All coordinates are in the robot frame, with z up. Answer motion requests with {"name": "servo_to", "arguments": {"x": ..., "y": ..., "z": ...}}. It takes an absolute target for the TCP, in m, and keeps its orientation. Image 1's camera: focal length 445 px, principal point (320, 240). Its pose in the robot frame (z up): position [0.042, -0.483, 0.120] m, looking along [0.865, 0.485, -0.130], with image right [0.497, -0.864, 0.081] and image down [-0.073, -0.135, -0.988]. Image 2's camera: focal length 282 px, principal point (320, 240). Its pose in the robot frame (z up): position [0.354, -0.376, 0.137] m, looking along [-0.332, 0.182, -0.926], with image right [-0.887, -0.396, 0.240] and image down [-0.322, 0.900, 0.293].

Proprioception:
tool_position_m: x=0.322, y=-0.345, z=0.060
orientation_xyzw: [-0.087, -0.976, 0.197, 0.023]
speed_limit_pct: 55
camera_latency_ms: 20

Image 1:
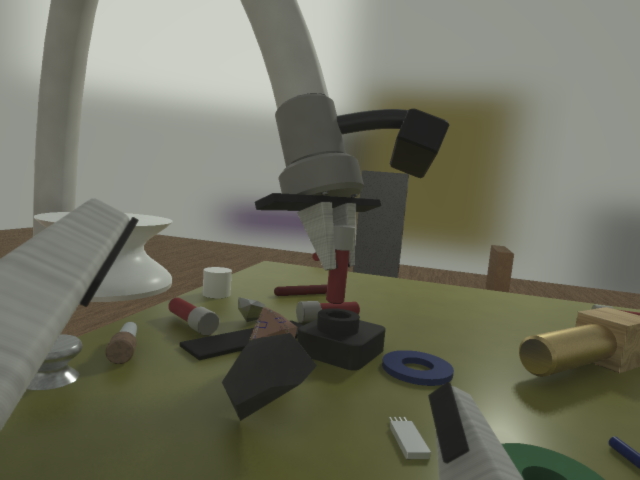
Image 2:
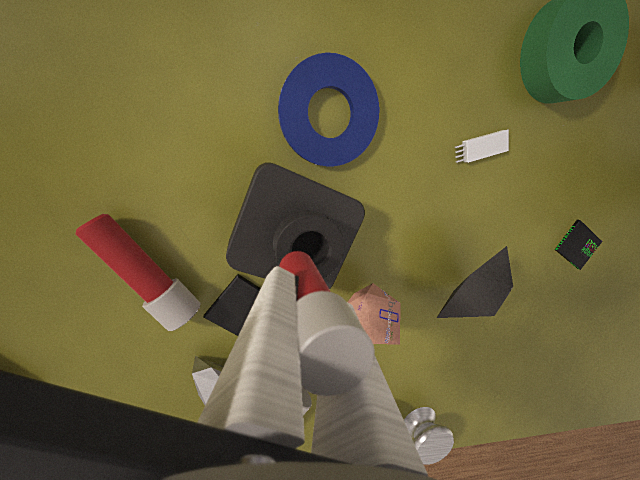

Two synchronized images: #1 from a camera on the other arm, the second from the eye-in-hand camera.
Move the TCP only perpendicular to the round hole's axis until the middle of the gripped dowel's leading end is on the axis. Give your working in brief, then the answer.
Now at x=0.322, y=-0.345, z=0.060
Move by x=-0.005, y=-0.007, z=0.000
x: 0.322 - 0.005 = 0.317
y: -0.345 - 0.007 = -0.352
z: 0.060 + 0.000 = 0.060
=> {"name": "servo_to", "arguments": {"x": 0.317, "y": -0.352, "z": 0.060}}
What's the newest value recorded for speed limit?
55%
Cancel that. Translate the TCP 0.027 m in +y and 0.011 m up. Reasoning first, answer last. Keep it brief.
Now at x=0.322, y=-0.345, z=0.060
Move by x=0.000, y=0.027, z=0.011
x: 0.322 + 0.000 = 0.322
y: -0.345 + 0.027 = -0.318
z: 0.060 + 0.011 = 0.071
=> {"name": "servo_to", "arguments": {"x": 0.322, "y": -0.318, "z": 0.071}}
